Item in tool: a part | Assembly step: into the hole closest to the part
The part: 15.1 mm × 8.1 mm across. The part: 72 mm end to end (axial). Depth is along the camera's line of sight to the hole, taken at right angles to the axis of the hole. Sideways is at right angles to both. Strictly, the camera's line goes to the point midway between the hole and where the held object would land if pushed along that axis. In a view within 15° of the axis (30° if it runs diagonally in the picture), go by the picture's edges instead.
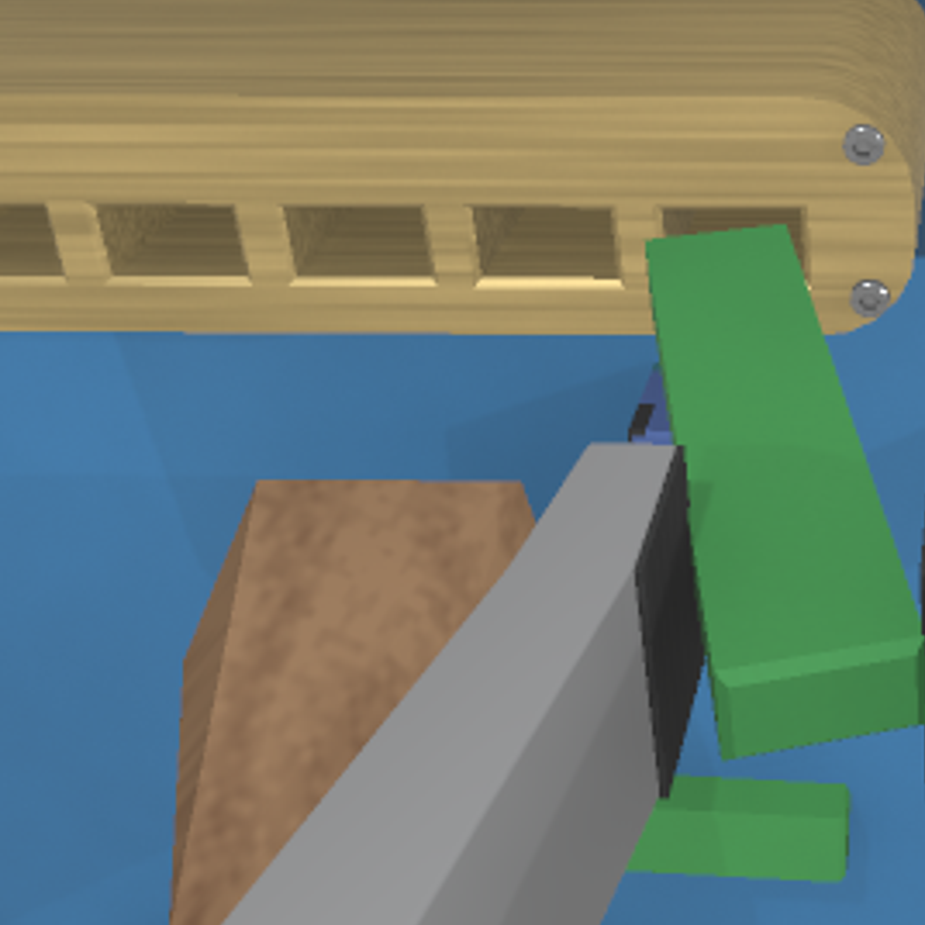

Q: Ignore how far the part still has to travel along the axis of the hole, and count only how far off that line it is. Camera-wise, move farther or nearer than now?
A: Farther
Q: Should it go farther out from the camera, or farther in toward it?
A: Farther out from the camera, 5.1 mm.
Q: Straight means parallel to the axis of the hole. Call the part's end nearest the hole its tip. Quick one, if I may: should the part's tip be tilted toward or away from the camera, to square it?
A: Toward
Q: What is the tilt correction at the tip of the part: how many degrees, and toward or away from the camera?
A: 7° toward the camera
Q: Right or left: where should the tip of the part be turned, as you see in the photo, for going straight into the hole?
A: right
